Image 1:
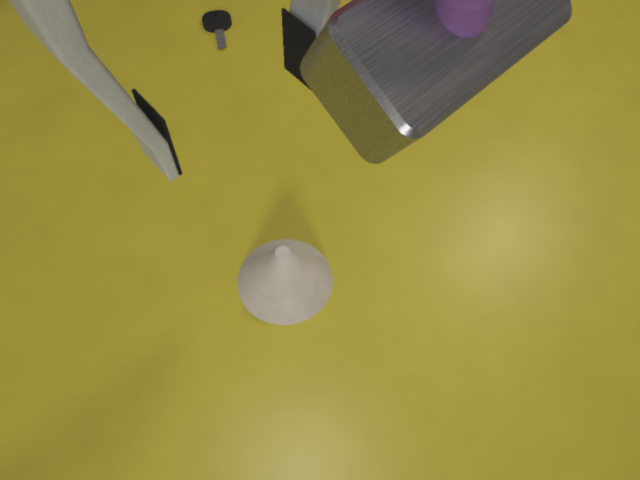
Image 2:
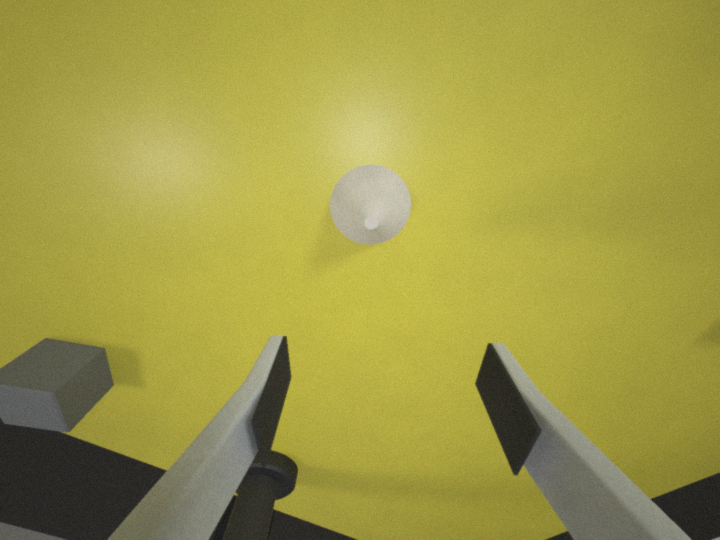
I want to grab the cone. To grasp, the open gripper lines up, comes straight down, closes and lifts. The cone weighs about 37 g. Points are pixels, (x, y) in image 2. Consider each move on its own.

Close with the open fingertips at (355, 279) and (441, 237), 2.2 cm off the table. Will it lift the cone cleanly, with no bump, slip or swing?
No.

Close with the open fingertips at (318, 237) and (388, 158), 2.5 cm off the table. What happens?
It slips out of the fingers as they lift.
